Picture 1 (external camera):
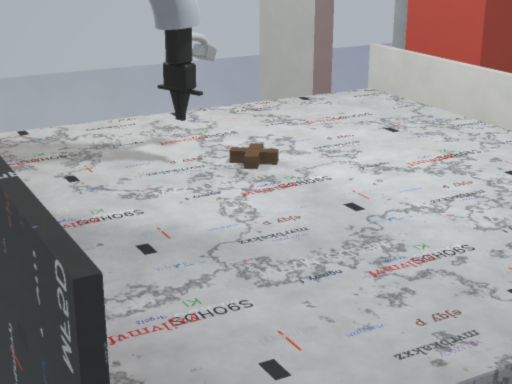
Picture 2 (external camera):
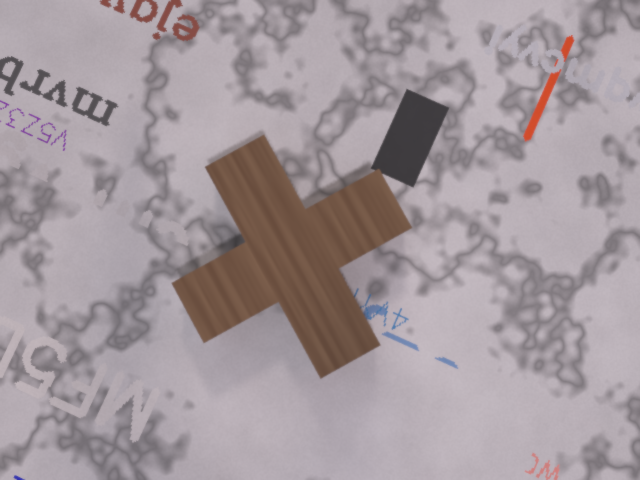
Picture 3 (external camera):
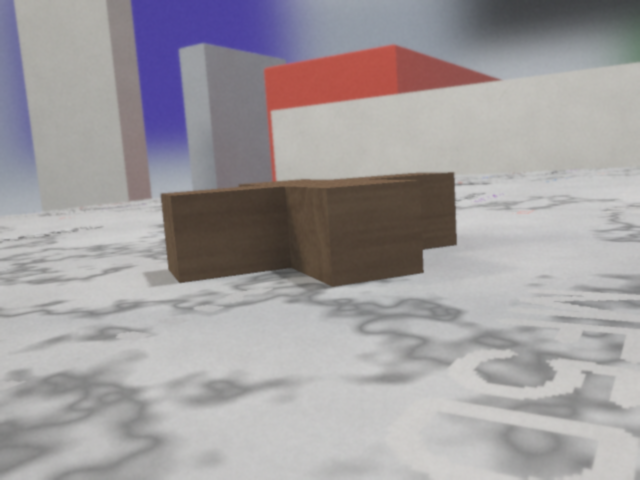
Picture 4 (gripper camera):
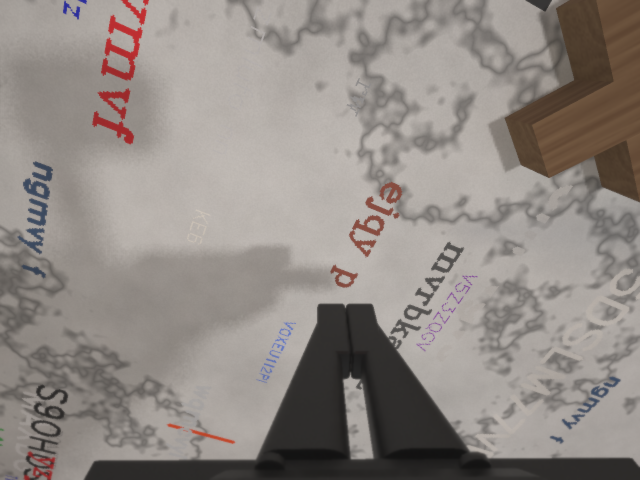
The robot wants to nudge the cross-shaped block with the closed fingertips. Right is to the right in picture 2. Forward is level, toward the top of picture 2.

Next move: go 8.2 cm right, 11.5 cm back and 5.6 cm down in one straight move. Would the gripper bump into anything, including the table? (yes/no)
yes
